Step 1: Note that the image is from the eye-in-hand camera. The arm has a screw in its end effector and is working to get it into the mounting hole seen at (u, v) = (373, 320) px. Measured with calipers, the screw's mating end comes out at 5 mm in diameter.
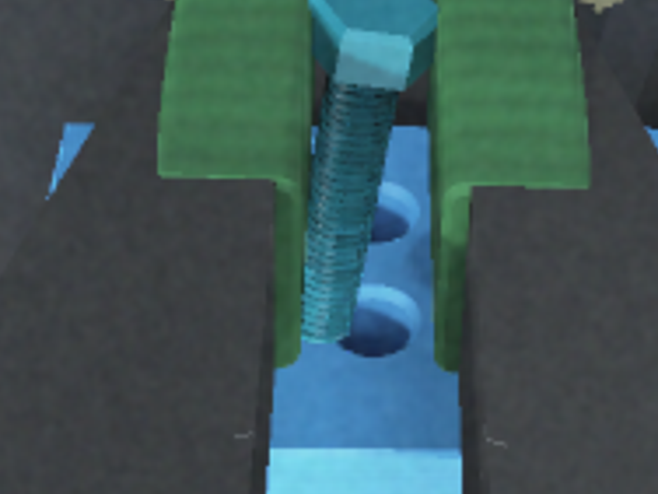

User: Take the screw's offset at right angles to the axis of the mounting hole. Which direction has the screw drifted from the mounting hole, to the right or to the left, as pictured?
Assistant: It has drifted to the left.
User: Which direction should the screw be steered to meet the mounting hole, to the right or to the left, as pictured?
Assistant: It should be steered to the right.
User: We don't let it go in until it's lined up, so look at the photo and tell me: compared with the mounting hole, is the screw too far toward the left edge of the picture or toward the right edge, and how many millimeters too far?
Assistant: Toward the left edge, 4.0 mm
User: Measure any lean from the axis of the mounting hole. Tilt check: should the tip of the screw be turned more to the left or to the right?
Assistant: right
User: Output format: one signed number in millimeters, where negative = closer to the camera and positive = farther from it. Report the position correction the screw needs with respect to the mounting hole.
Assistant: 4.2
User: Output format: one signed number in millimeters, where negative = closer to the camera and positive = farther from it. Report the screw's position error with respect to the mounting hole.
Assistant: -4.2
